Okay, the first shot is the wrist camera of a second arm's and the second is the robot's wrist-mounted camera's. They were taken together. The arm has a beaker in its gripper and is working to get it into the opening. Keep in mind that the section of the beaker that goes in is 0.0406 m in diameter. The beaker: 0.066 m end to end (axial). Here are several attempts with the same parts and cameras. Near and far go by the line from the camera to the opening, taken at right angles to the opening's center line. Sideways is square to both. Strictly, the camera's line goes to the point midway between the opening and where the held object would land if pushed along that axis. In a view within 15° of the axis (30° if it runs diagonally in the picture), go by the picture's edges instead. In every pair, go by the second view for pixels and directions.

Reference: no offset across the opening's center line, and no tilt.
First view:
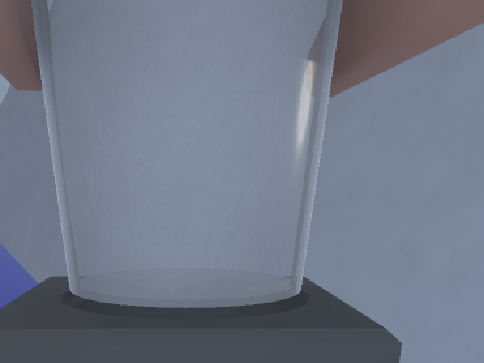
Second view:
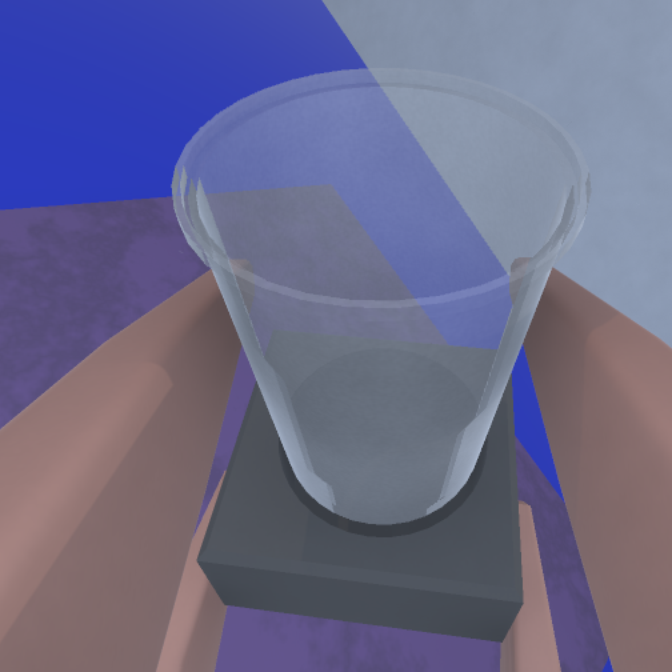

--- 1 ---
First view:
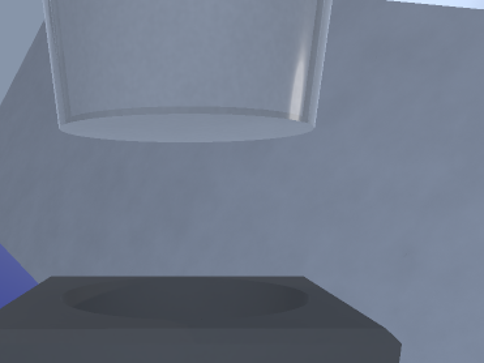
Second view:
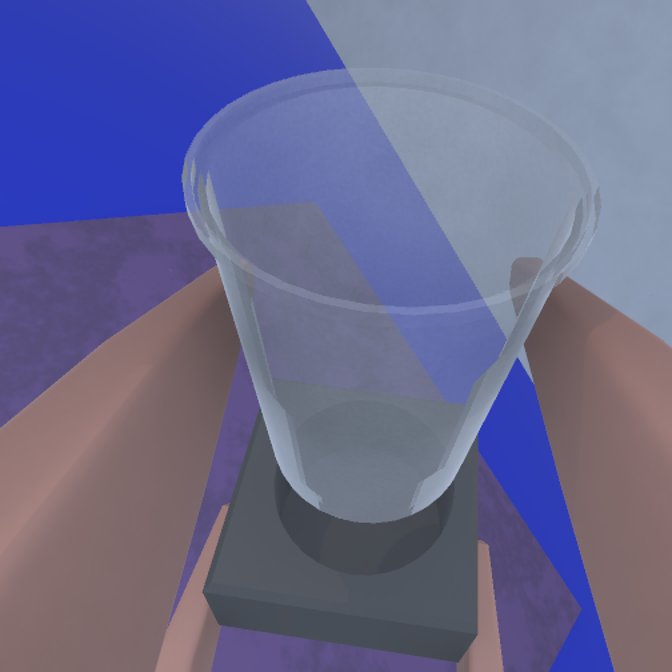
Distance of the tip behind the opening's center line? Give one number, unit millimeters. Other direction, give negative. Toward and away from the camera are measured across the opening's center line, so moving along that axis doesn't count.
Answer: -1.0

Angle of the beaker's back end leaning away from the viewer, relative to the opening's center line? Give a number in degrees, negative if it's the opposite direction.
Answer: 0
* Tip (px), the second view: (369, 425)
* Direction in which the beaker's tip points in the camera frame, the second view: [-0.06, 0.71, 0.70]
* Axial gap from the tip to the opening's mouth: 26.6 mm

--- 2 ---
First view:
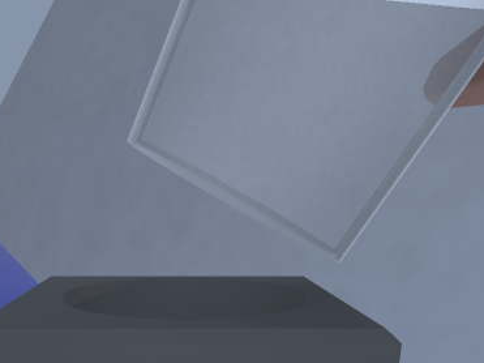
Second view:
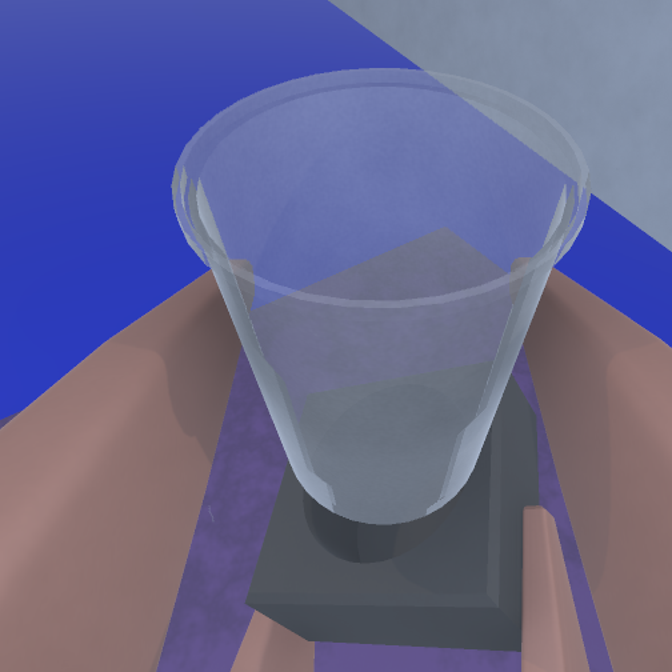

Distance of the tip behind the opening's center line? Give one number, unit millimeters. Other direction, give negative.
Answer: -6.4

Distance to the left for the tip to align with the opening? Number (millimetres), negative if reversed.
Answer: 5.3

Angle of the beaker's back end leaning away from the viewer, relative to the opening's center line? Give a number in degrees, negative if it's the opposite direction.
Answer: -21
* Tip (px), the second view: (382, 427)
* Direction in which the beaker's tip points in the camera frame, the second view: [0.01, 0.72, 0.70]
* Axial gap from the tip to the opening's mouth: 15.4 mm

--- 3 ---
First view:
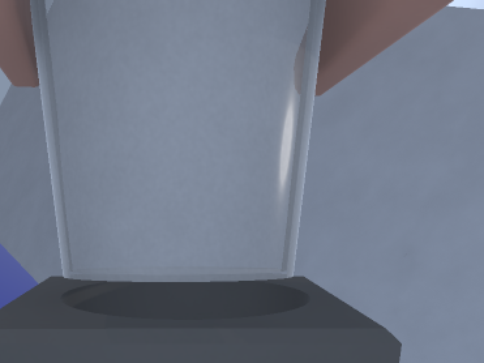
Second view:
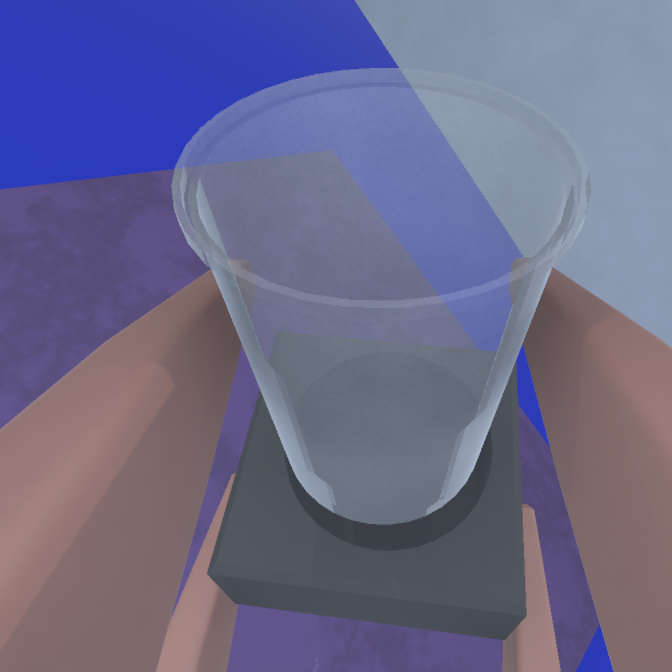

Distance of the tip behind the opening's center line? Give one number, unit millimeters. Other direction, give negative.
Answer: 1.4

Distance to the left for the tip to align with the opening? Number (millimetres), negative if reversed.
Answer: -1.1

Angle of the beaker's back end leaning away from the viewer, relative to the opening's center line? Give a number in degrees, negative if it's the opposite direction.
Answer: 5
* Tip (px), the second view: (382, 427)
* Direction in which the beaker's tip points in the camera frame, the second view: [0.01, 0.72, 0.70]
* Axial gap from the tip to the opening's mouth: 3.2 mm

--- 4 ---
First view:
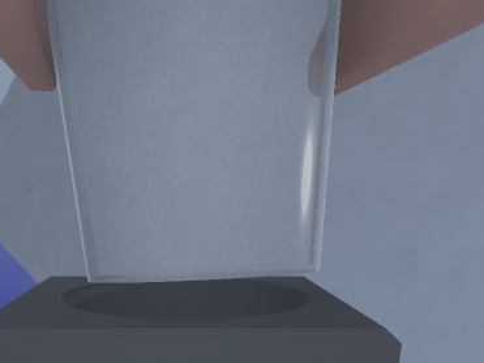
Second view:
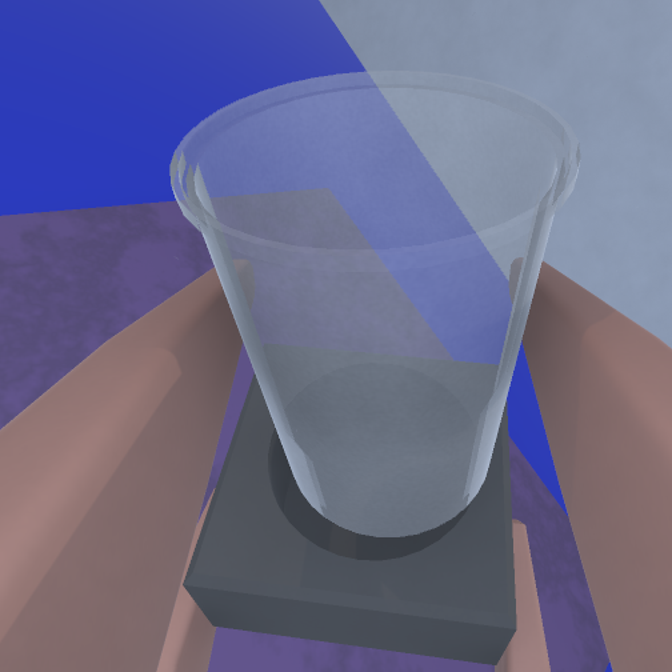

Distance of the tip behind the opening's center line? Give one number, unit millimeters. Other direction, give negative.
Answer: 0.1

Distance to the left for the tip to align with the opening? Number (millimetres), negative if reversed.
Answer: 3.2

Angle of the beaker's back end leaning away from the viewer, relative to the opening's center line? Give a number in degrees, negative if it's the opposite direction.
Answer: 6
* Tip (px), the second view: (389, 440)
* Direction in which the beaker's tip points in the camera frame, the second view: [0.04, 0.79, 0.62]
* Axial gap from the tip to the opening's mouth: 3.3 mm

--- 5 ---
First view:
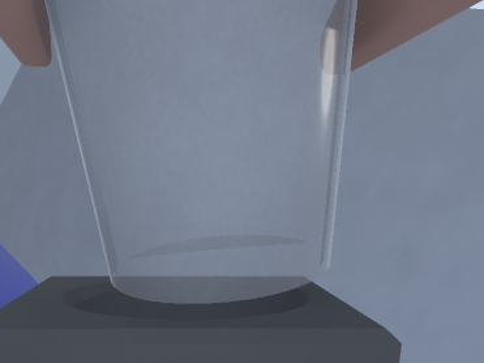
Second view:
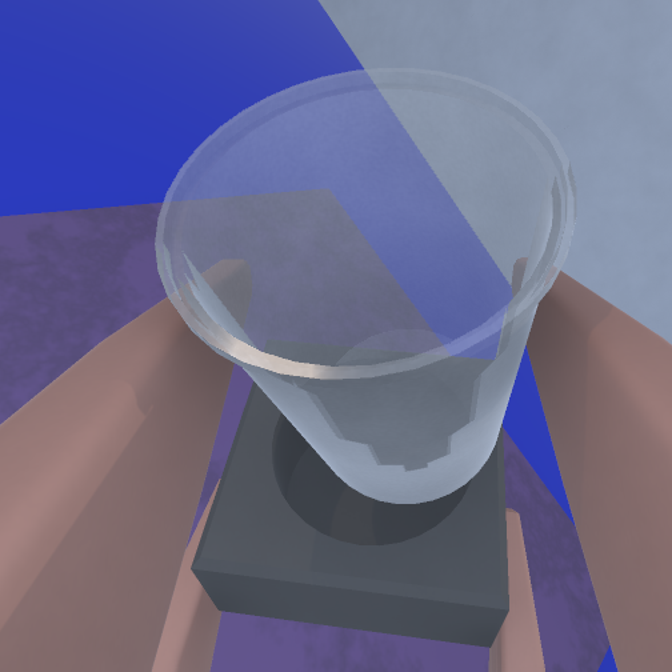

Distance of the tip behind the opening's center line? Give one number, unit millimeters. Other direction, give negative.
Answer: 5.5

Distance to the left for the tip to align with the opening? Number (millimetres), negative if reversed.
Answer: 6.9

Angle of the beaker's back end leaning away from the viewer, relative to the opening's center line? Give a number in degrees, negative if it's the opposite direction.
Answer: -9
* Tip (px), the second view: (406, 407)
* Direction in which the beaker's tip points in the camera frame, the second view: [0.12, 0.60, 0.79]
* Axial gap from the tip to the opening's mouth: 4.3 mm
